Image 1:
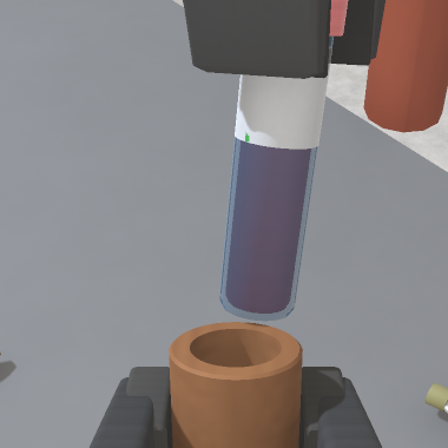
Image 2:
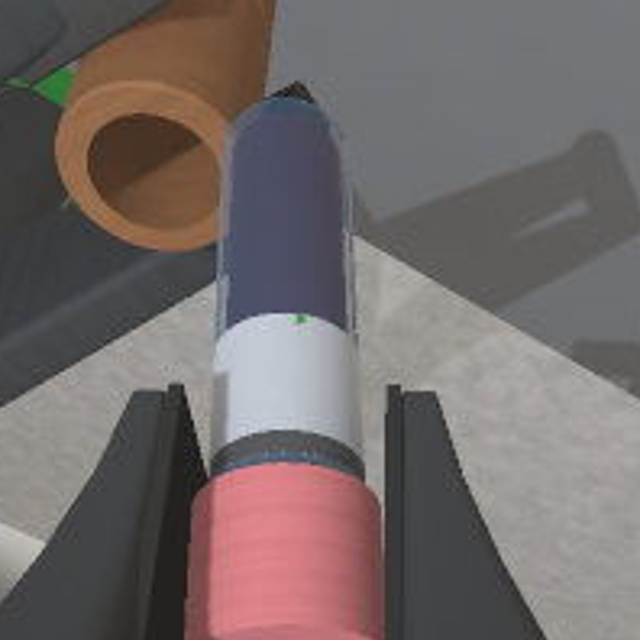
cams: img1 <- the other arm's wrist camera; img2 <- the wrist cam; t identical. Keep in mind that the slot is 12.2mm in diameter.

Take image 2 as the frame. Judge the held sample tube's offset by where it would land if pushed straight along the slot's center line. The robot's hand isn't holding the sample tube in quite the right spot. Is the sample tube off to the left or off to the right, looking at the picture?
It's off to the right.
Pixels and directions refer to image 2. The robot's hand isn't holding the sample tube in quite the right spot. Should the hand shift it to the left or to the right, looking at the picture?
It should shift it to the left.
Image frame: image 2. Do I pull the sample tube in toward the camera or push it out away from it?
Push it out away from the camera, 6 mm.
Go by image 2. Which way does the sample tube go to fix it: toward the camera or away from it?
Away from the camera, 6 mm.
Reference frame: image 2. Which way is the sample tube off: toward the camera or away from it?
Toward the camera, 6 mm.
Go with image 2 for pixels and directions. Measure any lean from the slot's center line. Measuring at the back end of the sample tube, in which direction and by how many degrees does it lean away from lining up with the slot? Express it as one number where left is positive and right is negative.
-4°
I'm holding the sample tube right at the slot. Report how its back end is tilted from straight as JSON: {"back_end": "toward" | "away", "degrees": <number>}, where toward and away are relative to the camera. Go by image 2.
{"back_end": "away", "degrees": 4}
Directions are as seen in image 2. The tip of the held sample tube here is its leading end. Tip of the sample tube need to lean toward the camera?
No
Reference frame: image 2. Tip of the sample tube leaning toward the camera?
Yes
